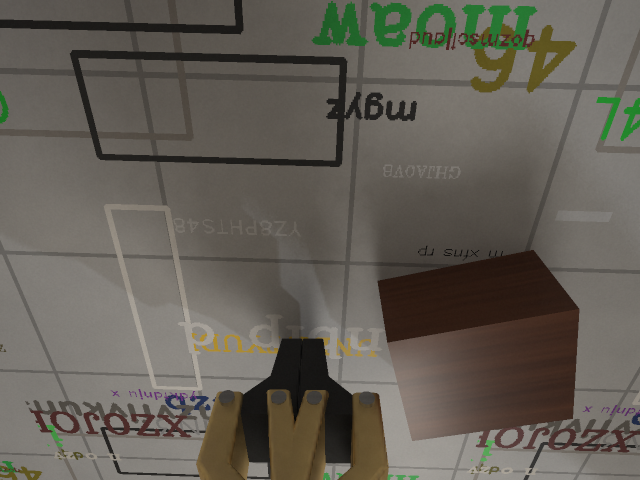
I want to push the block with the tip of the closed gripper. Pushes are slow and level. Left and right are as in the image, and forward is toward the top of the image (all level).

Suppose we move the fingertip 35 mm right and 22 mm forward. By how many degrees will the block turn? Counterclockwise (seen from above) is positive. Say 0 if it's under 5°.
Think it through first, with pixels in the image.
The push goes from (303, 362) to (406, 317).
In the image, it goes mostly right.
The center of mass is at (471, 347). Projected to the push's height, it's at (466, 335).
The push's line passes above the center of mass.
Pushing right, above the center of mass, turns it clockwise.
Answer: -19

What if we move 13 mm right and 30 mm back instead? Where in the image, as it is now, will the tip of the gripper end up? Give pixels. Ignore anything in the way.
(338, 417)

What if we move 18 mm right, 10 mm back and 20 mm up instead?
(353, 429)

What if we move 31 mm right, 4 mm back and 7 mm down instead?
(387, 357)
